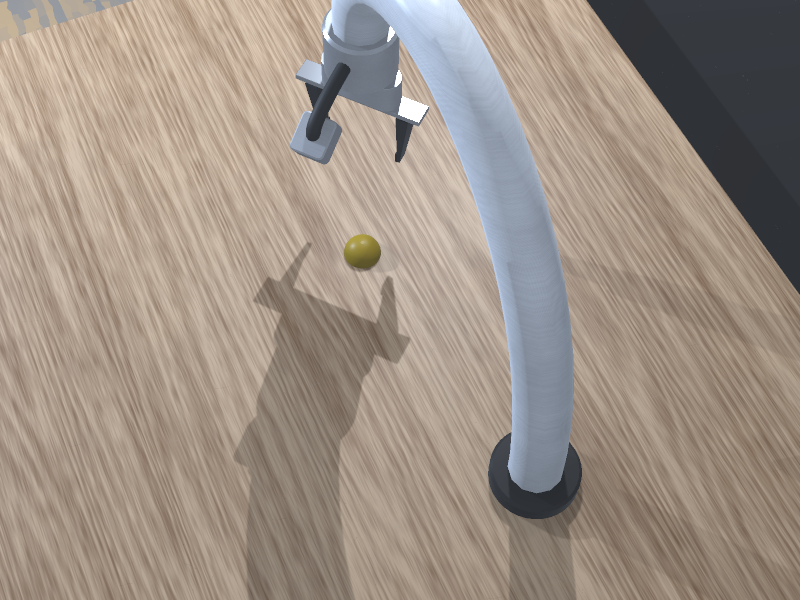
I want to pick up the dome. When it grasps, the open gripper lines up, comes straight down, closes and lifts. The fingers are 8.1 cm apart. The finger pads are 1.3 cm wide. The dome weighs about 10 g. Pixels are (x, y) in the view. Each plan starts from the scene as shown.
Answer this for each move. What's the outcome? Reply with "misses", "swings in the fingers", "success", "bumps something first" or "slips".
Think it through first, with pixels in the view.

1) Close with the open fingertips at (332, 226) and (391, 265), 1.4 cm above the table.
Way in: clear.
The fingers overlap it by 0.6 cm from their tips.
They meet a corner or a slope.
That's too steep for friction to hold.
Answer: slips

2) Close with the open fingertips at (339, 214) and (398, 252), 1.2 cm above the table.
Way in: clear.
The fingers overlap it by 0.4 cm from their tips.
They meet a corner or a slope.
That's too steep for friction to hold.
Answer: slips
